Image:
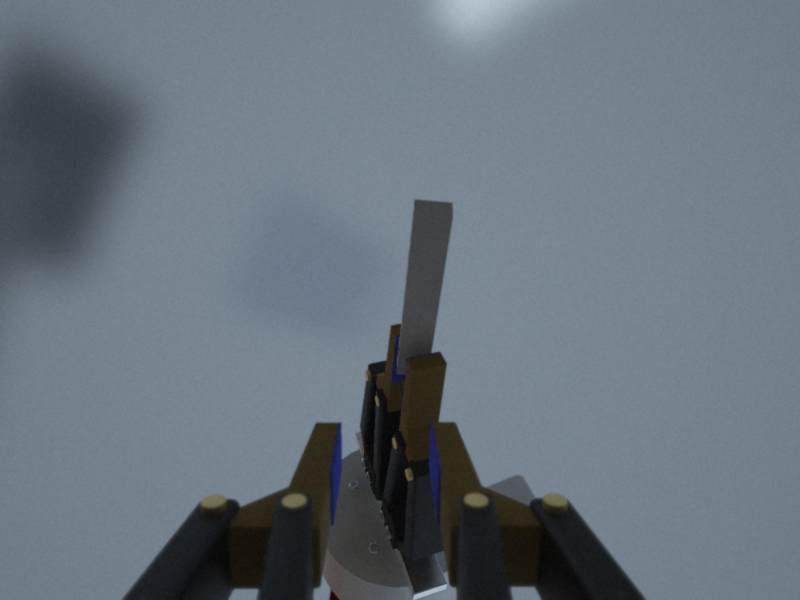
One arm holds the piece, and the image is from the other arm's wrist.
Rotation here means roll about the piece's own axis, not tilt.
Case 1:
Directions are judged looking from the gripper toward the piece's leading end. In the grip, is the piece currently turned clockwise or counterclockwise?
Counterclockwise
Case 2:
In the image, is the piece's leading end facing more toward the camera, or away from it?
Toward
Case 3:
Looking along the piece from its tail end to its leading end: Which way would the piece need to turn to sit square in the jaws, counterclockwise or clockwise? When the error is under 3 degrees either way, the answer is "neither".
Clockwise
